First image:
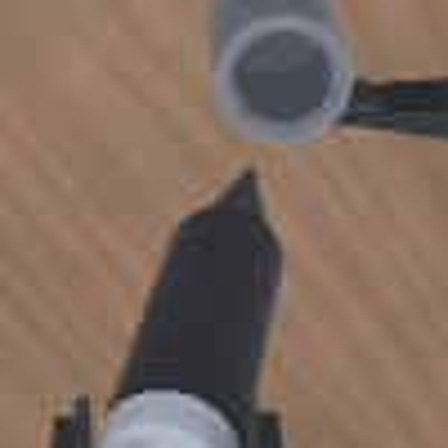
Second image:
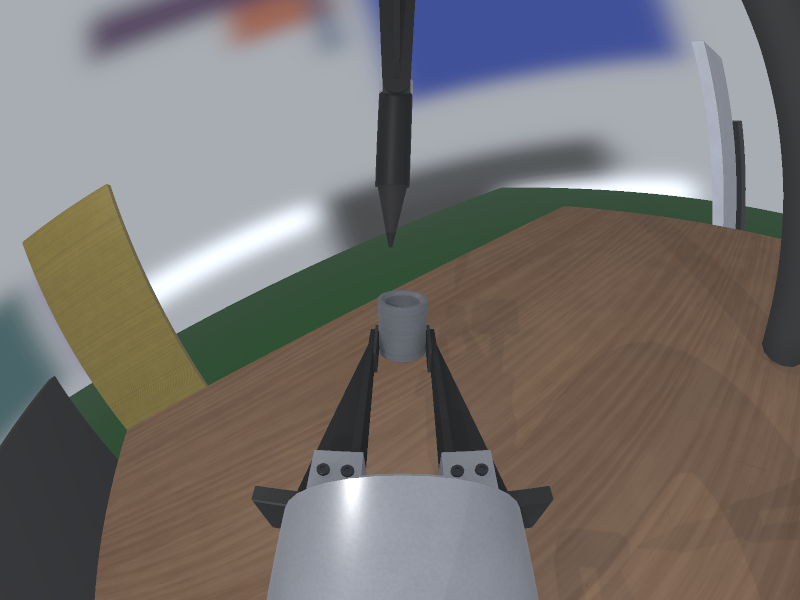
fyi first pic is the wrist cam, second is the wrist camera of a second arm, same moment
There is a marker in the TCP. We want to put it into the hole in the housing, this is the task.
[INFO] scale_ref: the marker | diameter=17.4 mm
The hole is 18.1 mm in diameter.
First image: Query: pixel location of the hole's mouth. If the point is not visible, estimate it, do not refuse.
(283, 81)
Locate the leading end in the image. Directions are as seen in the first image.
(250, 173)
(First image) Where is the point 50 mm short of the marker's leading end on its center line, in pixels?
(207, 321)
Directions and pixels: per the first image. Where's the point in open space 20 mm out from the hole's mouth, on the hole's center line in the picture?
(292, 127)
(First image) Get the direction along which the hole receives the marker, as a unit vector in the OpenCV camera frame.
[-0.03, -0.50, 0.86]
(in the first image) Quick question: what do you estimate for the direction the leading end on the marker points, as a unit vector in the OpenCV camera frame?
[0.15, -0.47, 0.87]
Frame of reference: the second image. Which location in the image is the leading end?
(390, 247)
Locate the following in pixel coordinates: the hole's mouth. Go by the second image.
(402, 298)
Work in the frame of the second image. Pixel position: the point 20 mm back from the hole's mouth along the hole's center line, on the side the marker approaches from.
(402, 260)
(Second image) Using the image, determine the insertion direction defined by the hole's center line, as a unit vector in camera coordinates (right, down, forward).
[0.00, 0.92, 0.39]
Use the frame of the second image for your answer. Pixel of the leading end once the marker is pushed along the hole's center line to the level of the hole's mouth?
(390, 293)
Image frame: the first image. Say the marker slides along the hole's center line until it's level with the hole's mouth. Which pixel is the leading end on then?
(241, 113)
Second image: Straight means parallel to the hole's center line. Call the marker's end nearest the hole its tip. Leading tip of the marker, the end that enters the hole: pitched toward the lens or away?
Toward the lens
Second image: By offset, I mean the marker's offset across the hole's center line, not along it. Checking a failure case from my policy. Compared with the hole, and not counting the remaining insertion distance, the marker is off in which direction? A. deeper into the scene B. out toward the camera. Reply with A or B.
A
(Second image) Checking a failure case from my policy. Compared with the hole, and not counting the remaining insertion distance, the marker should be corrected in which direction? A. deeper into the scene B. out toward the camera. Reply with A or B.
B
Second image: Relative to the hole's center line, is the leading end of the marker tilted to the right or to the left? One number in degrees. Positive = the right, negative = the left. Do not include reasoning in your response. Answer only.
-2
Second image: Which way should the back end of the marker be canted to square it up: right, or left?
It should be canted left.
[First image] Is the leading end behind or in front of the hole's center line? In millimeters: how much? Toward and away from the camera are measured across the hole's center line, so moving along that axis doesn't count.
behind, 4.8 mm
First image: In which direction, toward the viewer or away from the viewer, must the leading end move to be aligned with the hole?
toward
